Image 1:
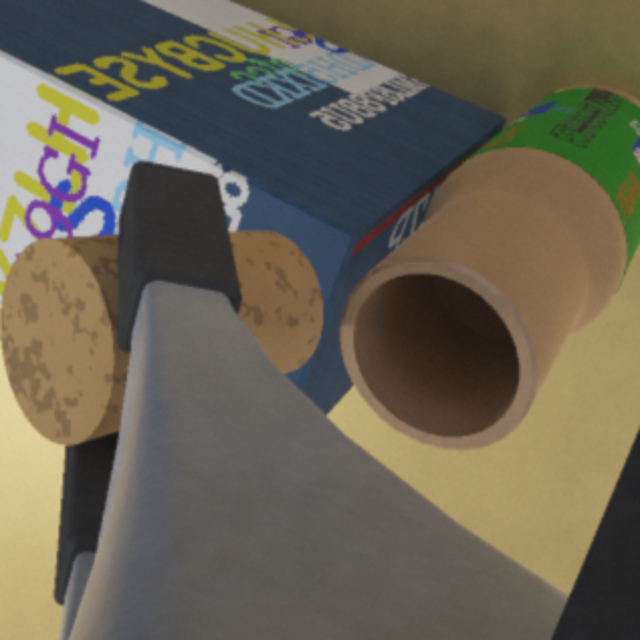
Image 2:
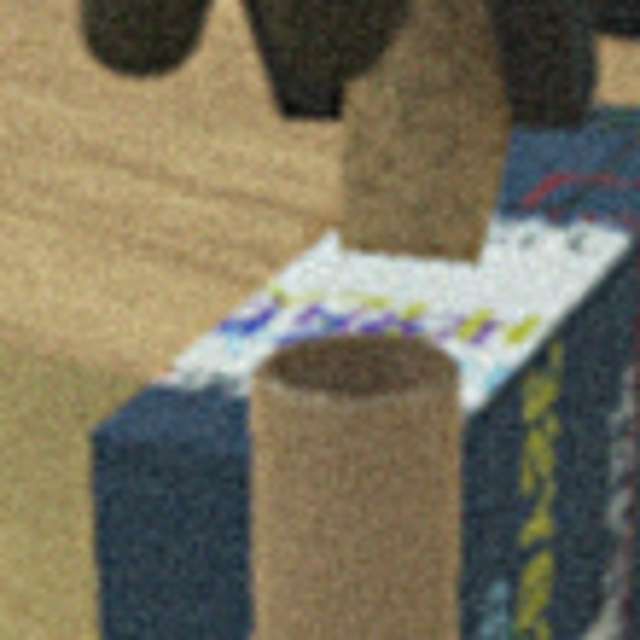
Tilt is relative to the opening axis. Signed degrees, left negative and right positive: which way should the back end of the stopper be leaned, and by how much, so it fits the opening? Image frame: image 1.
+20°
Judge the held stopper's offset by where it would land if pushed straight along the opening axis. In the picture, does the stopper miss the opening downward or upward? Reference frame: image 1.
It misses upward in the picture.
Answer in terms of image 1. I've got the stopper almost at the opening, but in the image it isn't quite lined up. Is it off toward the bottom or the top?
top
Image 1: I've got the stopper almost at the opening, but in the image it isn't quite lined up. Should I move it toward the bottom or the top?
bottom
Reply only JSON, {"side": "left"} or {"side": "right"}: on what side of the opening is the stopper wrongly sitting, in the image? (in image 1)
{"side": "left"}
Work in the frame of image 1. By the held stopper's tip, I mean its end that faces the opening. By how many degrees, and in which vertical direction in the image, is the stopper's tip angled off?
7° down
